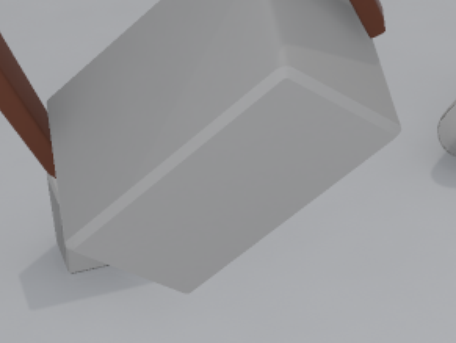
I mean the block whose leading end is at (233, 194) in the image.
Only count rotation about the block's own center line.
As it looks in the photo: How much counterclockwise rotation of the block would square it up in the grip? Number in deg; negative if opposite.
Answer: -20.0

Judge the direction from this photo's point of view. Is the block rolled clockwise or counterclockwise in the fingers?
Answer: Counterclockwise
